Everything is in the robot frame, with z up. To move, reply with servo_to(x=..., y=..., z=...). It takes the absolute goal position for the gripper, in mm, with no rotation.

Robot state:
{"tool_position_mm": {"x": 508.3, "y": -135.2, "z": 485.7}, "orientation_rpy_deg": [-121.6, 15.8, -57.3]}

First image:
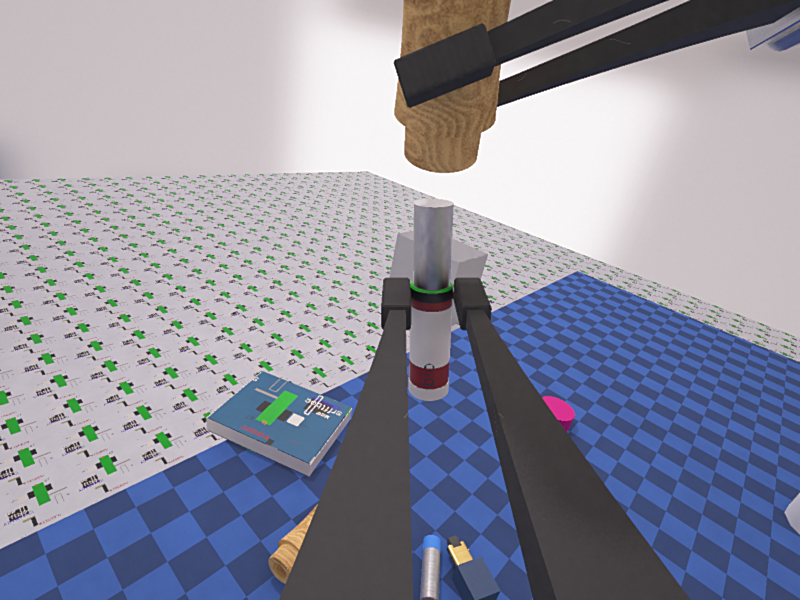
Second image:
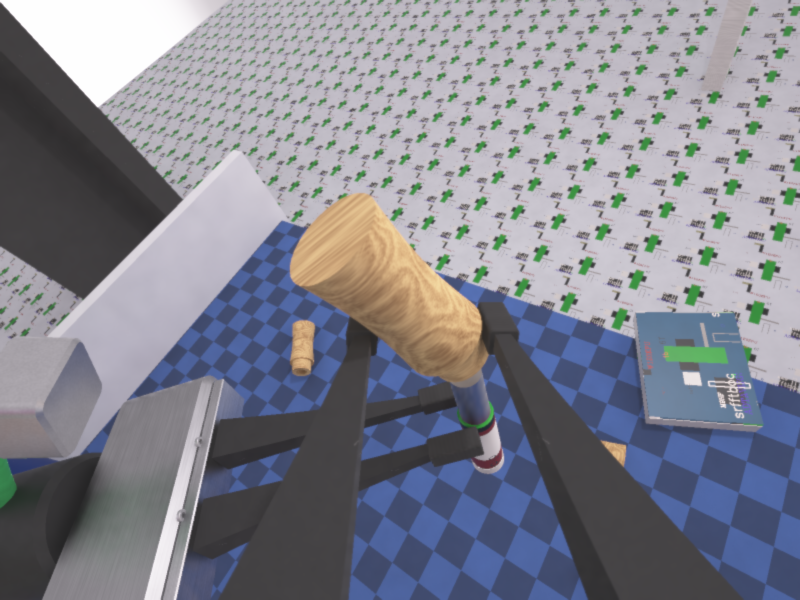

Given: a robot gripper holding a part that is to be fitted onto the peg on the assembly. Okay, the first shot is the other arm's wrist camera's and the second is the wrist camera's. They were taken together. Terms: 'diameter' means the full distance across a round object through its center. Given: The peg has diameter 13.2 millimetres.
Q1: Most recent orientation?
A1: [-121.6, 15.8, -57.3]
